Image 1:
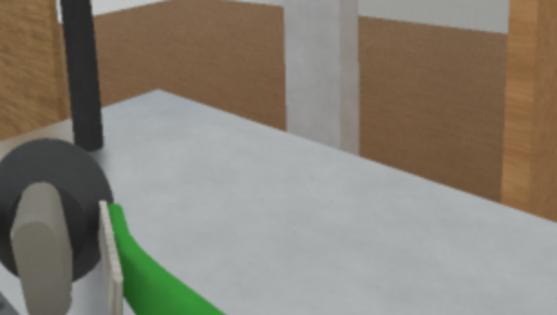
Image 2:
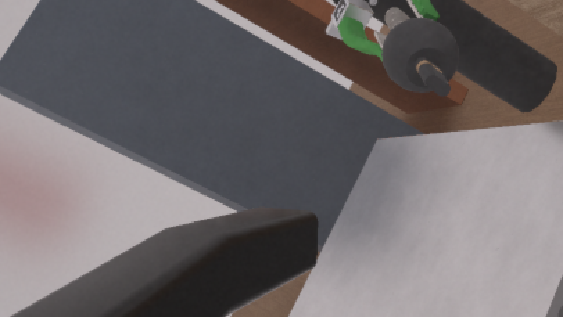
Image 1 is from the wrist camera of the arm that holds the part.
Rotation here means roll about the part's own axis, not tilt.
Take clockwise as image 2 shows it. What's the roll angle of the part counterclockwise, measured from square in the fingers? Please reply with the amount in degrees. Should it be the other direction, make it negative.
-14
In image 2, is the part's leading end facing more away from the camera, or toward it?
toward
